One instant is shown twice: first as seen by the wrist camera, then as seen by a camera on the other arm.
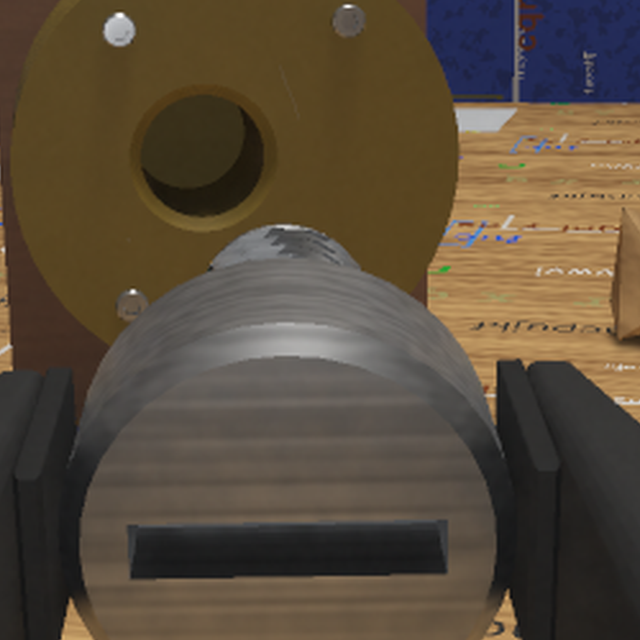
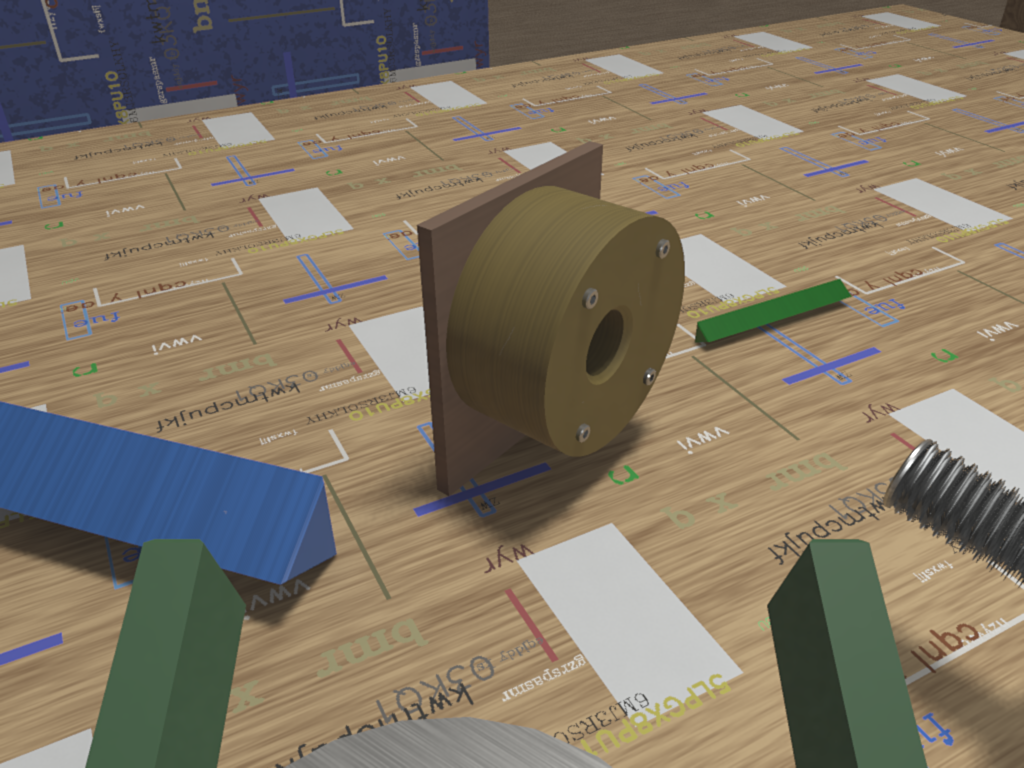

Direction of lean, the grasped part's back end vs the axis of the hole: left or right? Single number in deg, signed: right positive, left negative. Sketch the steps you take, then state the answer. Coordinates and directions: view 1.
Leading end at [283, 302]
50 mm back along its center line: [286, 499]
If it were straight, that would be at [367, 445]
The difference has a component of 78.9 px left
At about 11.44 px/mm, that's 78.9 / 11.44 = 6.9 mm
Its back end leans asin(6.9 / 50) = 8° that way, so its leading end points right
Final answer: -8
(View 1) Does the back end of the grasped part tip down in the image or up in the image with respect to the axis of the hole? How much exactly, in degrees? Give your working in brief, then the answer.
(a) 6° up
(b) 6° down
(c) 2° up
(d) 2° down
Leading end at [283, 302]
50 mm back along its center line: [286, 499]
If it were straight, that would be at [367, 445]
The difference has a component of 53.1 px down in the image
At about 10.97 px/mm, that's 53.1 / 10.97 = 4.8 mm
Its back end leans asin(4.8 / 50) = 6° that way, so its leading end points up in the image
Final answer: b
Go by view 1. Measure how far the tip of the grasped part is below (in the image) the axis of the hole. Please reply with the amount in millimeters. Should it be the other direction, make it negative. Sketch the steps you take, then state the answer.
Leading end at [283, 302], hole at [204, 158]
Gap along the axis ≈ 84.3 mm
Pushed straight in, it lands at [207, 175]
Its miss has a component of 17.1 px down in the image
Scale that way ≈ 6.05 px/mm
Offset = 17.1 / 6.05 = 2.8 mm
Final answer: 2.8
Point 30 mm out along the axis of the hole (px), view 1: [224, 191]
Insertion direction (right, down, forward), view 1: [-0.13, -0.22, 0.97]
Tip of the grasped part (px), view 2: [905, 471]
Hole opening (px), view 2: [610, 345]
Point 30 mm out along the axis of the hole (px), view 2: [703, 382]
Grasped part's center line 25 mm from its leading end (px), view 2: [1009, 532]
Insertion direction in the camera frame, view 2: [-0.78, -0.36, 0.52]
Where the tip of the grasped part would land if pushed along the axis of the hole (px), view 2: [610, 352]
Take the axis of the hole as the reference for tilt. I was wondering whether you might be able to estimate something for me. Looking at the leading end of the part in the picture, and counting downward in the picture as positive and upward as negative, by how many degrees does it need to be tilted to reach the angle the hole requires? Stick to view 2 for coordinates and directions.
+9°
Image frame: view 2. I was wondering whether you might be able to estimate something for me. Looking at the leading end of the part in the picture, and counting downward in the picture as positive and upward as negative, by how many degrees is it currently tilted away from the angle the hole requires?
-9°
